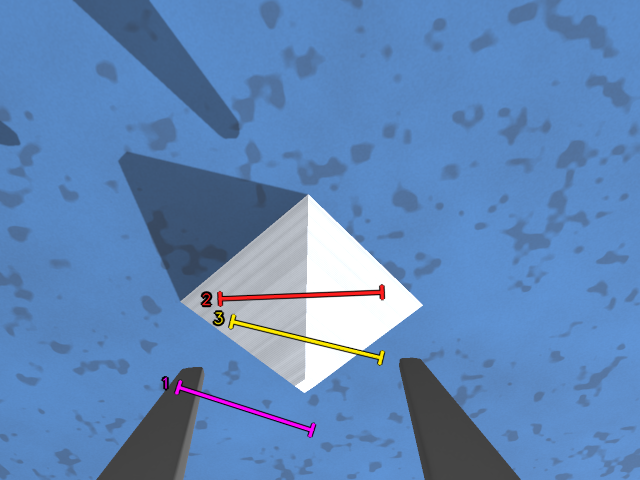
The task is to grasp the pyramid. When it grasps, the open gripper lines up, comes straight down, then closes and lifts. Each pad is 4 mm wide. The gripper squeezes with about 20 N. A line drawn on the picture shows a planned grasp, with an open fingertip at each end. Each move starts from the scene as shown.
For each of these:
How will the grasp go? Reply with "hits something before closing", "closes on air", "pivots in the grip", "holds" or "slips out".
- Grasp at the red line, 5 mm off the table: hits something before closing
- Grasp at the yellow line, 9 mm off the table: hits something before closing
